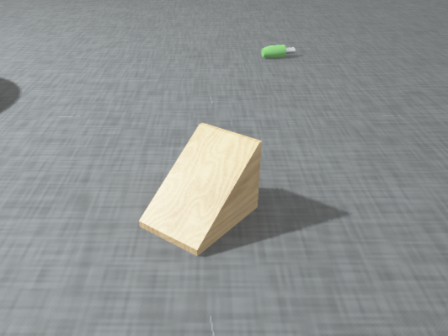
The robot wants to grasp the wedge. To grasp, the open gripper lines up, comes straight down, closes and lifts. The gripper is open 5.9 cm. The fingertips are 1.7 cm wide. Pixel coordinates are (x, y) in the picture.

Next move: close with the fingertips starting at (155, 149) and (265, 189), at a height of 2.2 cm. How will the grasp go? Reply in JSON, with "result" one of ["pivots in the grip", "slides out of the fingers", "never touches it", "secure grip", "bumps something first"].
{"result": "secure grip"}
